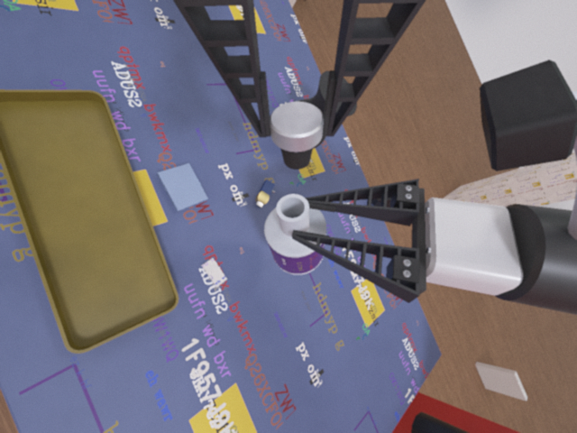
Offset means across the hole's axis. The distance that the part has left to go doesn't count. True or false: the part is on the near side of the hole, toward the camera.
True
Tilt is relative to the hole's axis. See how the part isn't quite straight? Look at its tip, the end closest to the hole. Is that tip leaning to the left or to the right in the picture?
Left
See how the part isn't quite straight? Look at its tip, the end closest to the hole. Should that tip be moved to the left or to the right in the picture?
Right
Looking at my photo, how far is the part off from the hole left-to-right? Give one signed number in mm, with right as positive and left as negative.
+6.4 mm
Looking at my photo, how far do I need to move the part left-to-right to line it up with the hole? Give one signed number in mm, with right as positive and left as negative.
-6.4 mm
